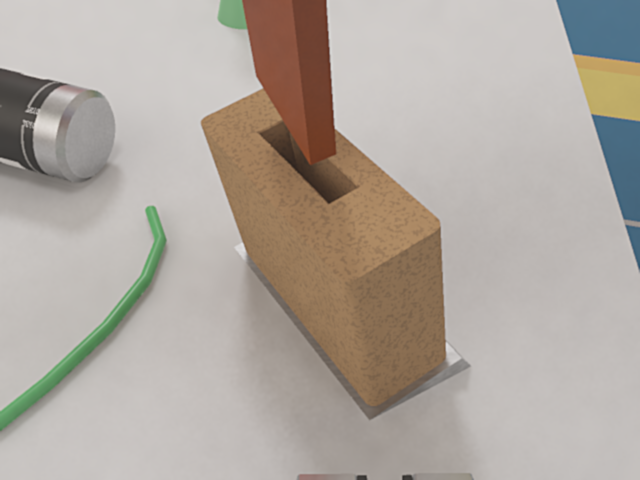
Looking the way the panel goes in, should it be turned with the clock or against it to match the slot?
Against it

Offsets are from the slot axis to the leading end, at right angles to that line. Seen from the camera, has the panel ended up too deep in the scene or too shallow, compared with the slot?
Too deep

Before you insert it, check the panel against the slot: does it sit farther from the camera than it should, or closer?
Farther

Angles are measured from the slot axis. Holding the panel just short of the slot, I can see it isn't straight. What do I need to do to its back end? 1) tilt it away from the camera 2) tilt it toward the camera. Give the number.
1

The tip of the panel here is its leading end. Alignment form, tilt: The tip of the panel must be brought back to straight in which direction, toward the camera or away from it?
The tip must be brought back 10° toward the camera.

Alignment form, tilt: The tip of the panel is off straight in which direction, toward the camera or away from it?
The tip is off straight by 10° away from the camera.

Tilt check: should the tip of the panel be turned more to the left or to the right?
right

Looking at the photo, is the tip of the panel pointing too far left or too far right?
It's pointing too far left.
